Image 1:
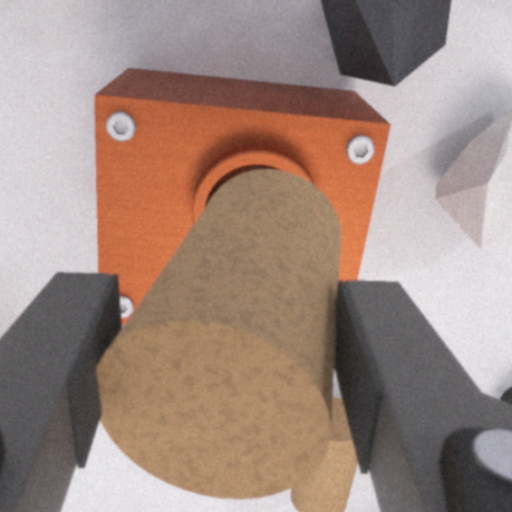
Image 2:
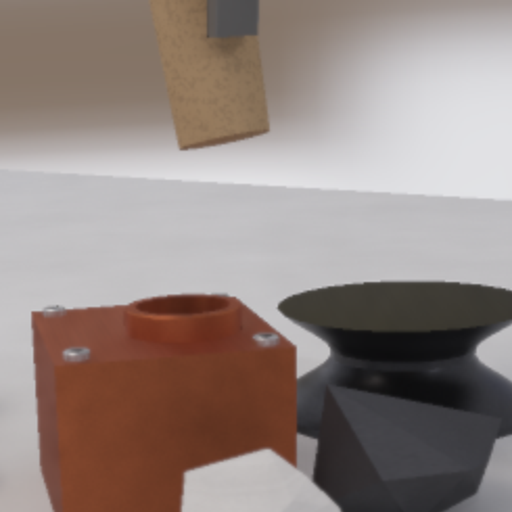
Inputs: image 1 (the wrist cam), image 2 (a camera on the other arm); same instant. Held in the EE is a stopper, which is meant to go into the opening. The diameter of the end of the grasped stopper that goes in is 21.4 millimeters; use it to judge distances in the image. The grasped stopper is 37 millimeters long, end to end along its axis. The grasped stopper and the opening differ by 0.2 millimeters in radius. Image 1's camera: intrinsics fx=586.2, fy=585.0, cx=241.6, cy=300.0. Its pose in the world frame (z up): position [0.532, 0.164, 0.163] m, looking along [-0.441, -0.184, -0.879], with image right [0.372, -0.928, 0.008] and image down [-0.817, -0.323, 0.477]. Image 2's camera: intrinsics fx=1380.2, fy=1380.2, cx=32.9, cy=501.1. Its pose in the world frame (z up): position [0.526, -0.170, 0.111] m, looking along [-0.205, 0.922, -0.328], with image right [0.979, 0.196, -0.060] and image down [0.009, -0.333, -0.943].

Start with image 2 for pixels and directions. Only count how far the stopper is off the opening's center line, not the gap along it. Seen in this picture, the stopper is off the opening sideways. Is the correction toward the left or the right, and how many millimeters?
Toward the left, 10.1 mm
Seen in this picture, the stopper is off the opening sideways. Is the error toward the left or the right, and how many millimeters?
Toward the right, 10.1 mm
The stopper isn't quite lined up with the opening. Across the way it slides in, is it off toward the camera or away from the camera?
away
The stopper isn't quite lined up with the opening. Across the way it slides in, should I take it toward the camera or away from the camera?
toward
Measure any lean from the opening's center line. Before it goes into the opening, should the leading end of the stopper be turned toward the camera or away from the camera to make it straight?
away
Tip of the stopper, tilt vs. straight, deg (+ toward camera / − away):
10°
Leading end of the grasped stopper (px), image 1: (270, 235)
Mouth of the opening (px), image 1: (256, 215)
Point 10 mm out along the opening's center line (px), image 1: (257, 233)
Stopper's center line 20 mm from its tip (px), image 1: (244, 313)
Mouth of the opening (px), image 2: (182, 304)
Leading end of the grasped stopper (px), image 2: (224, 140)
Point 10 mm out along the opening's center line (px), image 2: (181, 261)
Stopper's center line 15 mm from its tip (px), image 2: (213, 71)
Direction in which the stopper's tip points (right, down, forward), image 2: [0.19, 0.97, 0.14]
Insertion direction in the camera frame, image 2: [0.06, 0.94, 0.33]
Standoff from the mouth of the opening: 36.1 mm
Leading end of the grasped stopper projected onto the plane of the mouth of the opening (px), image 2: (226, 301)
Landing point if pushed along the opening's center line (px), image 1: (261, 167)
